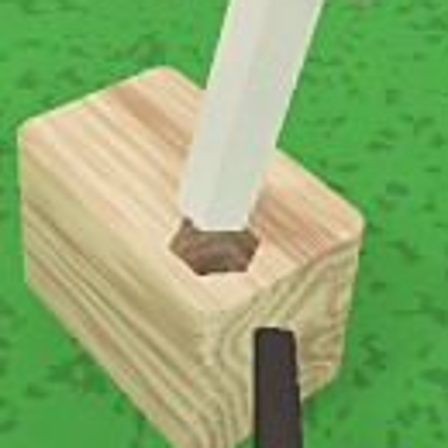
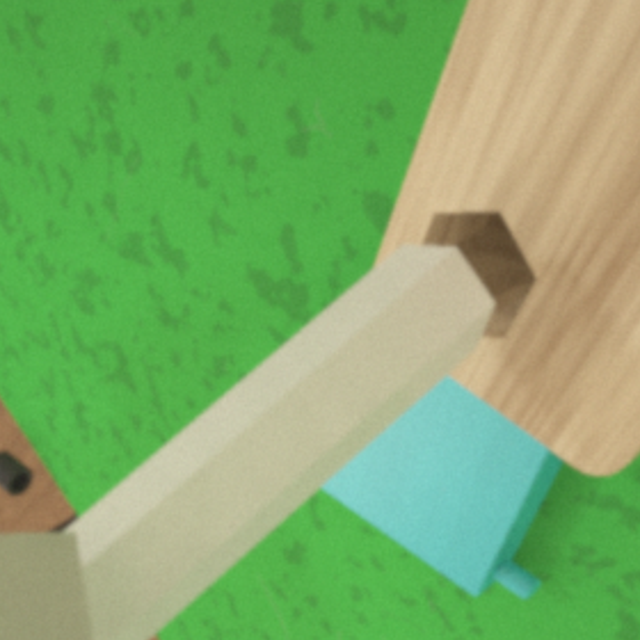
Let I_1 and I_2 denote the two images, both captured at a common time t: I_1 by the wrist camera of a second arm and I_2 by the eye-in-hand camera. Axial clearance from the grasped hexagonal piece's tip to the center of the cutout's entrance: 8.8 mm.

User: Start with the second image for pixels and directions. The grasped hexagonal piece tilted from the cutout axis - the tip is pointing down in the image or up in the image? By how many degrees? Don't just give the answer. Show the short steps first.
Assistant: Tip at (439, 297)
50 mm back along its center line: (154, 544)
If it were straight, that would be at (145, 490)
The difference has a component of 51.8 px down in the image
At about 8.64 px/mm, that's 51.8 / 8.64 = 6.0 mm
Its tail end leans asin(6.0 / 50) = 7° that way, so its tip points up in the image
=> Up, 7°

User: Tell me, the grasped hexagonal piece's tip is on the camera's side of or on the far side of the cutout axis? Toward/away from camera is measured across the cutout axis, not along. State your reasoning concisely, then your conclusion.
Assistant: The second image: tip at (439, 297), cutout at (469, 276)
The first image: tip at (215, 202), cutout at (214, 243)
Let g be the gap along the axis, d the offset away from the second image's camera, and s the offset downward in the second image
s ≈ 0.2 mm
In the second image it looks 4.0 mm out along the axis: 0.66 g + 0.75 d = 4.0
In the first image it looks 8.1 mm out along the axis: 0.72 g - 0.67 d + 0.16 s = 8.1
Solving: g = 8.9 mm, d = -2.5 mm
=> Camera's side

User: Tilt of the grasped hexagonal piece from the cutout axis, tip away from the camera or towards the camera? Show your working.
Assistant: If it were straight, the grasped hexagonal piece would be seen about 43° from end-on
It's seen about 52° from end-on
Its tail end leans 52 - 43 = 9° away from the camera, so its tip points towards the camera
=> Towards
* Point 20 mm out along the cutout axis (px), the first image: (220, 167)
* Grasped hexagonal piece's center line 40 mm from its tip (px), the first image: (260, 55)
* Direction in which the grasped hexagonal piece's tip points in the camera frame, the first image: [-0.20, 0.74, 0.64]
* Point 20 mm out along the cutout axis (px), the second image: (367, 343)
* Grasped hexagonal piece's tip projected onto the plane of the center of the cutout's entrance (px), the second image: (484, 268)
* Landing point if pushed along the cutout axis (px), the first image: (213, 235)
